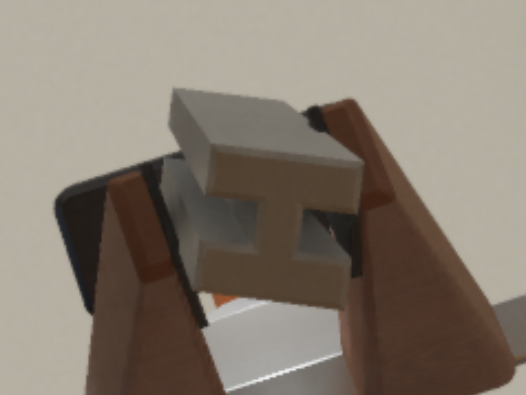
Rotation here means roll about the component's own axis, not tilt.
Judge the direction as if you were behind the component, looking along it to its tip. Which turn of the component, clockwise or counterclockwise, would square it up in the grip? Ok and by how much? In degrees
26° clockwise
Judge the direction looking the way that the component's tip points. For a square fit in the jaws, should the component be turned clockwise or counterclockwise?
clockwise
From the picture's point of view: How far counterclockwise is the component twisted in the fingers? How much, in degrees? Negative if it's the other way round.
-26
